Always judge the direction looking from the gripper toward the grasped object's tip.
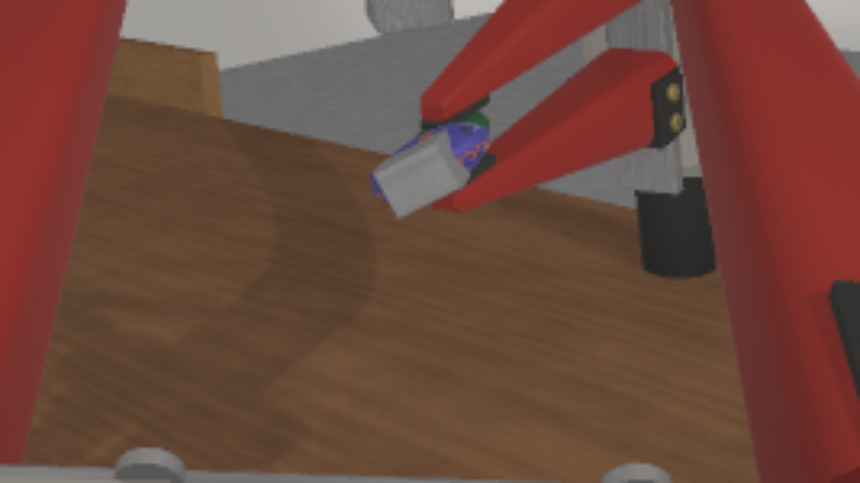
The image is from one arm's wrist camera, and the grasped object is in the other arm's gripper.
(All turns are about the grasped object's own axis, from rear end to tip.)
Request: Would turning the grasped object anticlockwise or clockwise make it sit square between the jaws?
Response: Anticlockwise

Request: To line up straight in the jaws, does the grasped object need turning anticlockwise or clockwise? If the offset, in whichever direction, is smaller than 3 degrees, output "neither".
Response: Anticlockwise
